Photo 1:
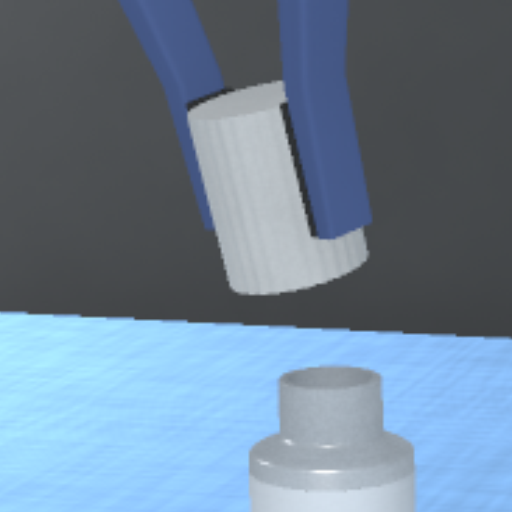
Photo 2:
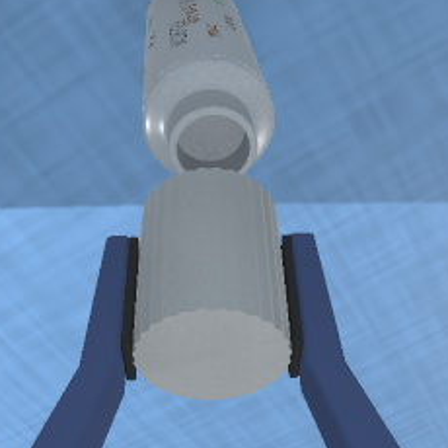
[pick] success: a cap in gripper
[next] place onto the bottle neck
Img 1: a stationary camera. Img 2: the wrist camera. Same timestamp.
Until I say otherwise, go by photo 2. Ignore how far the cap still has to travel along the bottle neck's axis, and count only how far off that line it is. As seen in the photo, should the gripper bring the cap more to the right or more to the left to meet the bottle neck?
It should bring it more to the right.
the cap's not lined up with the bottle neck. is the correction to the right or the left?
to the right
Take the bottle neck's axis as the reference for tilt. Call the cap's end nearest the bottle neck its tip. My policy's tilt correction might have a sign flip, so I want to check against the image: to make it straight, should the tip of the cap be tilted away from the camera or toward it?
The tip should be tilted away from the camera.
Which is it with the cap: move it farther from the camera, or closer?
Move it closer to the camera, 4 mm.
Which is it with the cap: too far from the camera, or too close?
Too far from the camera, 4 mm.
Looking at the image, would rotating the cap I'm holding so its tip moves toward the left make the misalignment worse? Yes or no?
No
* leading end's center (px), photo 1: (299, 269)
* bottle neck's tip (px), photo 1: (330, 377)
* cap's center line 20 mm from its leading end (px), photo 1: (272, 159)
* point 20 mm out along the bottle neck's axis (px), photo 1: (327, 264)
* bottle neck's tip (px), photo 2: (213, 148)
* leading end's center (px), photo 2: (209, 218)
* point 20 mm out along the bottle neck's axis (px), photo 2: (221, 197)
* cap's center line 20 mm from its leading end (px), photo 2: (211, 304)
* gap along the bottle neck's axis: 20 mm
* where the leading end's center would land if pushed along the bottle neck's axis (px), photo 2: (203, 169)
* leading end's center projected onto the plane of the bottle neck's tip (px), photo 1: (301, 379)
